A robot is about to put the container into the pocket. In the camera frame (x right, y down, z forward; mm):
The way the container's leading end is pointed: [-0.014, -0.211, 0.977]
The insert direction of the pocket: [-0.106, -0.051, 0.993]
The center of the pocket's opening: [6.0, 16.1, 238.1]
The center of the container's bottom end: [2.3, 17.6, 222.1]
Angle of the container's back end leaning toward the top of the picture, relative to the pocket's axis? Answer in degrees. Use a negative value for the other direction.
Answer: -9

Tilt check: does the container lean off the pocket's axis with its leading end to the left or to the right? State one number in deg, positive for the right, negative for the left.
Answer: 5

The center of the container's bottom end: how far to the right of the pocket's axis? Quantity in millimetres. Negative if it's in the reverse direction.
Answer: -5.4

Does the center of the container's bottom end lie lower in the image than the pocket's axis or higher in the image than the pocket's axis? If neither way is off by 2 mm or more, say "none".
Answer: none
